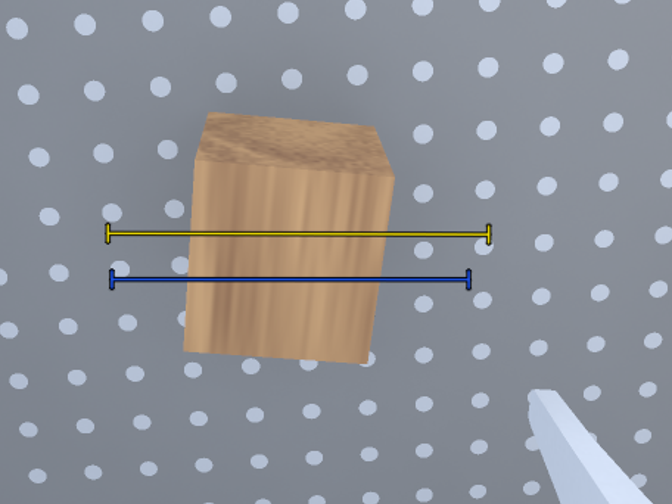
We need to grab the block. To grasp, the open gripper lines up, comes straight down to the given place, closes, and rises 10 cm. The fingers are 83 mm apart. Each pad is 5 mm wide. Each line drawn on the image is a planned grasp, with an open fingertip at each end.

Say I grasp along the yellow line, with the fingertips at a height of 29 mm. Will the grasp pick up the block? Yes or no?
Yes
